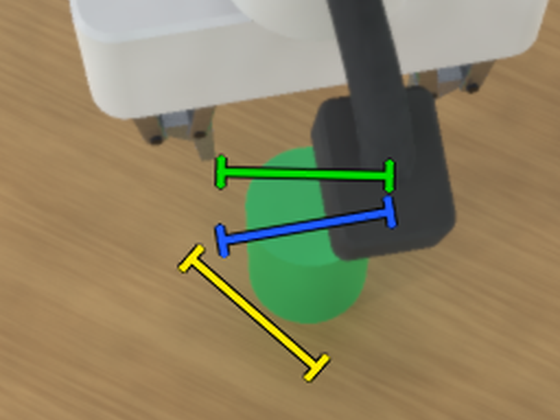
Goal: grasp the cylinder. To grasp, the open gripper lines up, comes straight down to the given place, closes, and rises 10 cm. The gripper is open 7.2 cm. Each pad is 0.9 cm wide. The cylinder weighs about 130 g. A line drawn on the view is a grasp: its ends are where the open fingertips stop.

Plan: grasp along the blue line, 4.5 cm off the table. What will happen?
It's held firmly, and lifts cleanly.
